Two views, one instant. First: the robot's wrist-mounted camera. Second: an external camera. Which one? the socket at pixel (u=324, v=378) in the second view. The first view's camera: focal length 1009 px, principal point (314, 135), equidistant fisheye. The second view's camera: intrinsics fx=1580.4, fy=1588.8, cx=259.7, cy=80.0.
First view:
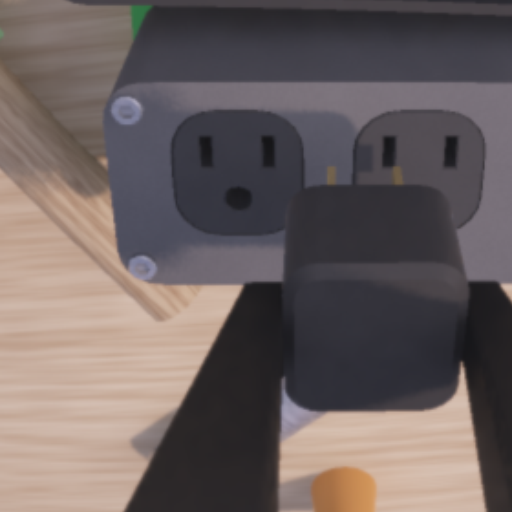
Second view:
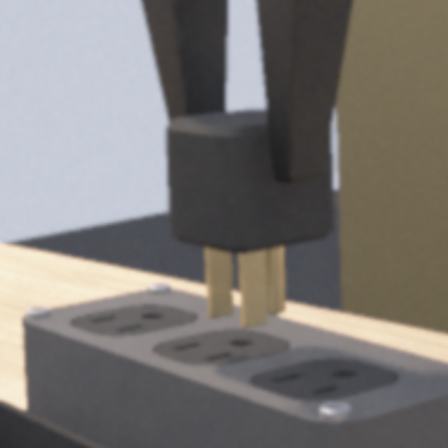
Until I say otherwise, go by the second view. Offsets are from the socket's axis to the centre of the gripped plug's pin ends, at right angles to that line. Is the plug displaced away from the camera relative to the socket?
Yes
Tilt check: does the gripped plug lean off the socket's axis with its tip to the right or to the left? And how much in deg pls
0.0°
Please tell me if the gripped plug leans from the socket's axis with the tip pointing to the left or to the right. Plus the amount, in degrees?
0.0°
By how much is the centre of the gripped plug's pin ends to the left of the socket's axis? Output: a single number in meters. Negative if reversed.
+0.0149
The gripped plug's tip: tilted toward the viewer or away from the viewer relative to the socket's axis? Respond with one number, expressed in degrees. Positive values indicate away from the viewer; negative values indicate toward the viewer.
0.0
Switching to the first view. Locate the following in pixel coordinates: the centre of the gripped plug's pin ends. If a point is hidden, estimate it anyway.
(363, 202)
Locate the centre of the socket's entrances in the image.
(237, 175)
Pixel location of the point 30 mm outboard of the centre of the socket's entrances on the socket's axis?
(226, 256)
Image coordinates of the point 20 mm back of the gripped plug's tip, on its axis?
(367, 259)
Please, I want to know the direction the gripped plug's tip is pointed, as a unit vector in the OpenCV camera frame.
[0.00, -0.46, 0.89]
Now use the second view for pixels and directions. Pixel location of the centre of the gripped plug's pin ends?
(255, 317)
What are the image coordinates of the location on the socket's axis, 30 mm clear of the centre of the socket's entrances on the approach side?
(319, 241)
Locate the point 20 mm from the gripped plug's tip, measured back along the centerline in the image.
(252, 230)
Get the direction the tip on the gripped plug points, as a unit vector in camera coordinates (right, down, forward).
[0.04, 1.00, 0.09]
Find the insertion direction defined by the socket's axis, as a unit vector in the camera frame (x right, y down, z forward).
[0.04, 1.00, 0.09]
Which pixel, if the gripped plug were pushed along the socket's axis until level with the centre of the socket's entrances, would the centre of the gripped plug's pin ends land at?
(256, 355)
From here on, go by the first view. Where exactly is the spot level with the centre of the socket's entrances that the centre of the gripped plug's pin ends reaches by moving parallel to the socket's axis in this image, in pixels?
(361, 180)
